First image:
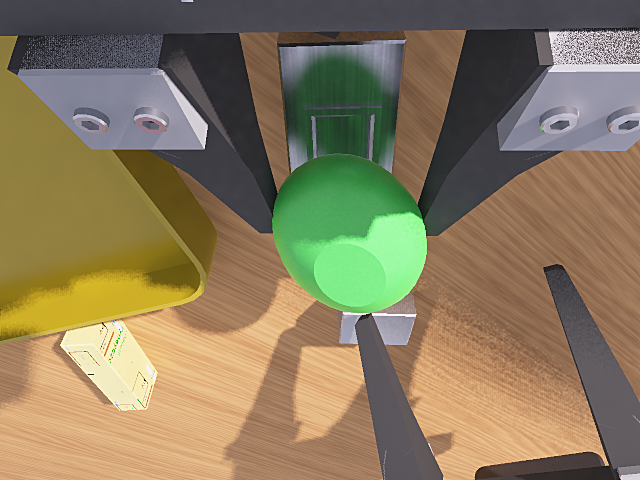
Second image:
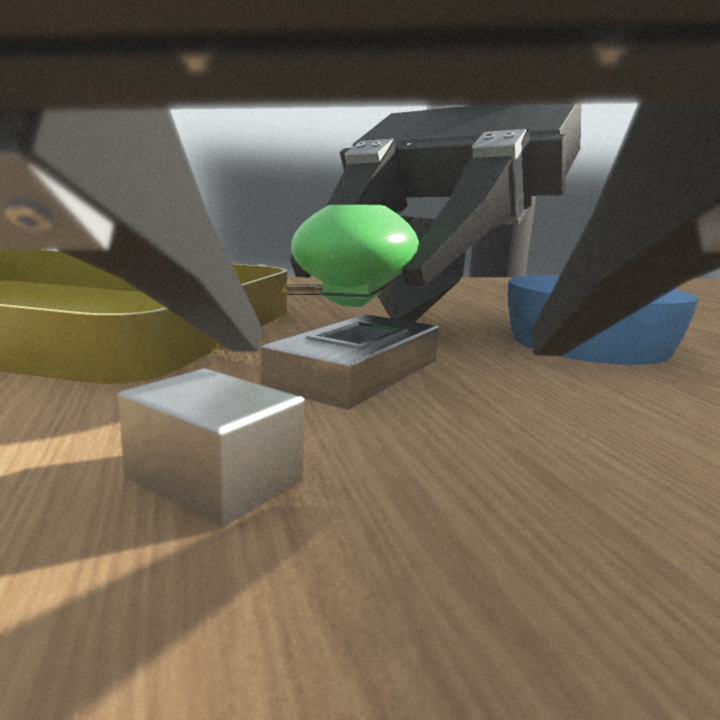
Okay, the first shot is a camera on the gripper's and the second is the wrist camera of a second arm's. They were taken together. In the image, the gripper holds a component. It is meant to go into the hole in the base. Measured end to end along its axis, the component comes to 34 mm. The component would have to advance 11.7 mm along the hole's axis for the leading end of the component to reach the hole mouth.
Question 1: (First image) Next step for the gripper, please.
Tilt the component's back end 3° to the right, pivoting on its leading end. Roll it 15° clockwise, as seen from its back end. Move the component 1.8 mm to the left and 6.8 mm nearer to the camera. Then guide it straight in.
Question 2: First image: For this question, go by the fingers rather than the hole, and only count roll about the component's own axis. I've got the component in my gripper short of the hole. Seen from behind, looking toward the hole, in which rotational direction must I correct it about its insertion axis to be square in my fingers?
Clockwise
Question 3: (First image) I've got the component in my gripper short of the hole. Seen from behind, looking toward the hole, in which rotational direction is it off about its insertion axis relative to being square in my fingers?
Counter-clockwise
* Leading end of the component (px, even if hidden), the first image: (350, 197)
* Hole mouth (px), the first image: (342, 158)
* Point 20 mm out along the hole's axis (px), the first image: (344, 197)
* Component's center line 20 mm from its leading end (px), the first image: (350, 241)
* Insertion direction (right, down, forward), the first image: [0.01, -0.70, 0.71]
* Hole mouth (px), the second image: (359, 332)
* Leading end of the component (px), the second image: (356, 304)
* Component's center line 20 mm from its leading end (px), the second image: (356, 246)
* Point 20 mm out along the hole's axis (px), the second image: (361, 278)
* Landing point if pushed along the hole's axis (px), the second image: (354, 336)
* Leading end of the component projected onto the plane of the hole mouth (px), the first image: (349, 175)
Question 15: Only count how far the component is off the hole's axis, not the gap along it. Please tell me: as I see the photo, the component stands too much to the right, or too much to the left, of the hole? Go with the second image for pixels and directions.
Too much to the left
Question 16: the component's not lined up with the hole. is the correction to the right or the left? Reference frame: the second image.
to the right
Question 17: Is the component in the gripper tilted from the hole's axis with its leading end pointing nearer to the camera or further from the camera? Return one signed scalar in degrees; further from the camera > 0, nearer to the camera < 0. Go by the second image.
-2
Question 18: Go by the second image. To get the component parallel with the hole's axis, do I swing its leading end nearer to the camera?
No
